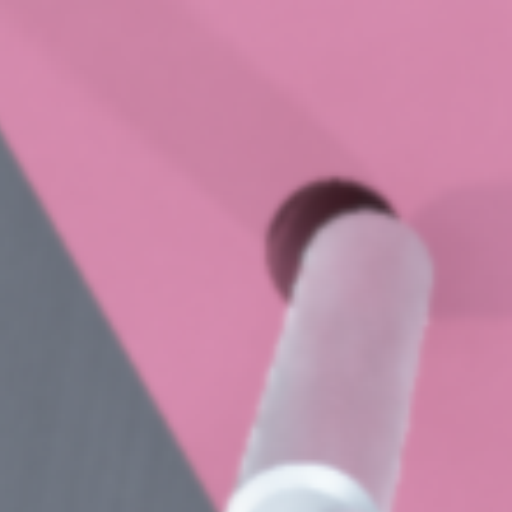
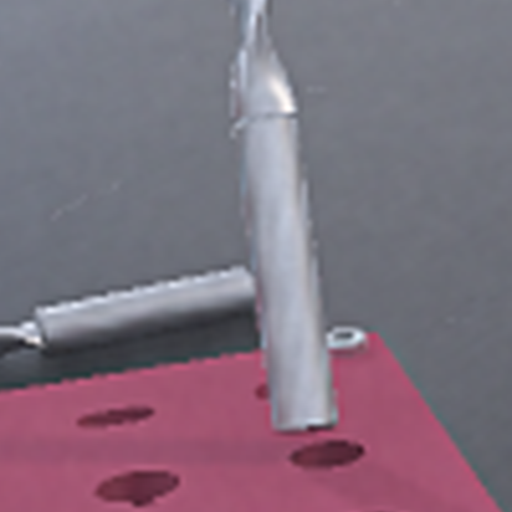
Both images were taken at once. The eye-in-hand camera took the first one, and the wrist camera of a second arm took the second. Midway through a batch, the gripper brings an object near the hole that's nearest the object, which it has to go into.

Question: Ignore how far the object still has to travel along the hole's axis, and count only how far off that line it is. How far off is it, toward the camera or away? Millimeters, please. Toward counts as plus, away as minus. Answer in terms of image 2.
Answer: -1.9 mm
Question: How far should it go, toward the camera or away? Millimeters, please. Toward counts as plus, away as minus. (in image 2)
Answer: +1.9 mm
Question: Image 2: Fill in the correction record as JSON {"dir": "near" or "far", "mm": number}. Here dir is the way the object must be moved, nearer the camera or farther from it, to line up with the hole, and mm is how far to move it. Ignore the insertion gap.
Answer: {"dir": "near", "mm": 1.9}
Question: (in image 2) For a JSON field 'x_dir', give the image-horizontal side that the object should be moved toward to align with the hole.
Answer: right
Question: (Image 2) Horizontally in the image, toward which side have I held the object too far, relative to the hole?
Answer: The left.
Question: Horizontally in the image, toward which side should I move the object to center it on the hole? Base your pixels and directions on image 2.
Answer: The right.
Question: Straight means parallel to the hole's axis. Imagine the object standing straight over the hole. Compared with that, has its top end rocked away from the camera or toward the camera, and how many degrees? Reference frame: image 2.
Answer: Away from the camera, 18.7 degrees.
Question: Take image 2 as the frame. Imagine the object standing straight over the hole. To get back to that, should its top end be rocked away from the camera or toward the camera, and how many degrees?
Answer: Toward the camera, 18.7 degrees.
